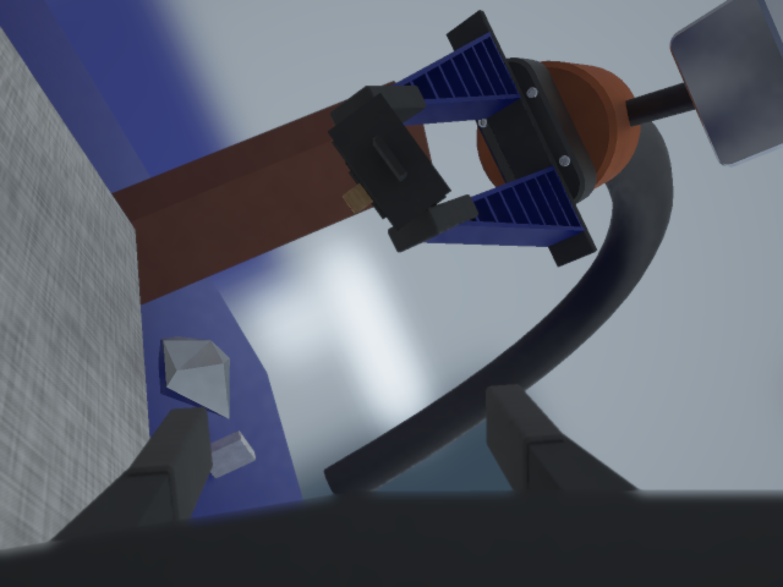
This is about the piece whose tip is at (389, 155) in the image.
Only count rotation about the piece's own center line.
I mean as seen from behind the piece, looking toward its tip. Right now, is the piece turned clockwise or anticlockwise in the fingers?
Clockwise

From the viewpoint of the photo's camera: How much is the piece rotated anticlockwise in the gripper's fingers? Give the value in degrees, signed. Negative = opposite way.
10
